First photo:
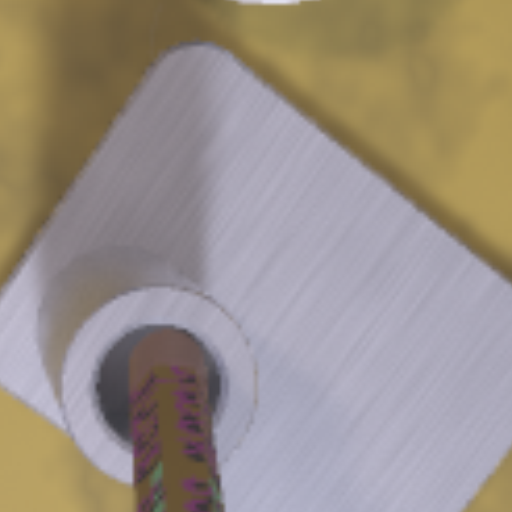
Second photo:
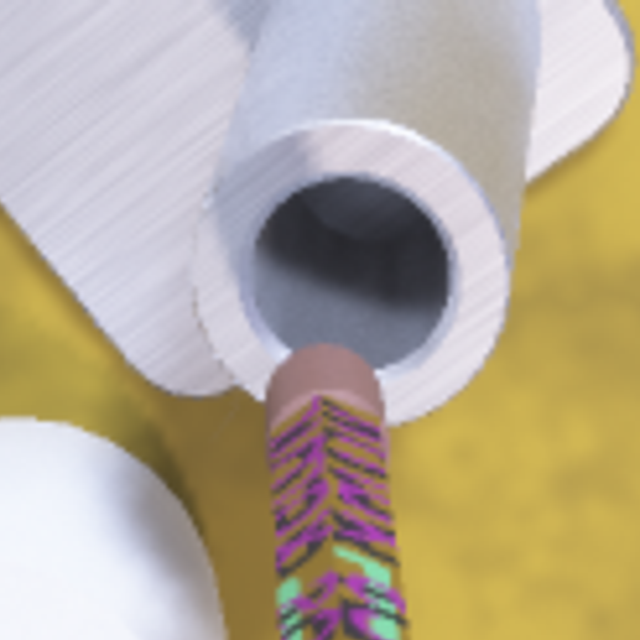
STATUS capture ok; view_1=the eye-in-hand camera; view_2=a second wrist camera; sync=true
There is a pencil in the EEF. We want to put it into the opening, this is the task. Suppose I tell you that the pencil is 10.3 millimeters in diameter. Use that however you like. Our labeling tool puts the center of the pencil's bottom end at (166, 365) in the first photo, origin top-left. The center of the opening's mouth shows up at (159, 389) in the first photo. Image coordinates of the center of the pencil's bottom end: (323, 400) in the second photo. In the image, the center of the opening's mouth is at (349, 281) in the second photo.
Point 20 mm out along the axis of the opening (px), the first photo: (175, 411)
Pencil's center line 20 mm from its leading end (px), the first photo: (171, 412)
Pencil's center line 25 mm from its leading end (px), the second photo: (332, 494)
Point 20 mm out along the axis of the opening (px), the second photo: (327, 375)
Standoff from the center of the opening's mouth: 14 mm
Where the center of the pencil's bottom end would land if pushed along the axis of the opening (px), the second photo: (337, 336)
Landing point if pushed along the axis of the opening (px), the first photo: (156, 351)

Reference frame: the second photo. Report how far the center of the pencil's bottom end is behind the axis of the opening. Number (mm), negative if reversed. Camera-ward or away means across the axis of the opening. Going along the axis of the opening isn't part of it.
5

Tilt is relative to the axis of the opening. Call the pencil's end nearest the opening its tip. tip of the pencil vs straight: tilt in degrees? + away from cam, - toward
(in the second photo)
+9°

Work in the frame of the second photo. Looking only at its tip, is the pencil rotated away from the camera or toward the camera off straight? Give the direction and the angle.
Away from the camera, 9°

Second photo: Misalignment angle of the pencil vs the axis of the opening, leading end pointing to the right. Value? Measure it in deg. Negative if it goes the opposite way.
-5

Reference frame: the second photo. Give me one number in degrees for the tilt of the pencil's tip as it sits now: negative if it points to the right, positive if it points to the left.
+5°

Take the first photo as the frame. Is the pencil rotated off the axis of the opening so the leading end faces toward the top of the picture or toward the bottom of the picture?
Up

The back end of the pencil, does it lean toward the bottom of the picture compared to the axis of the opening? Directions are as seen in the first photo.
Yes
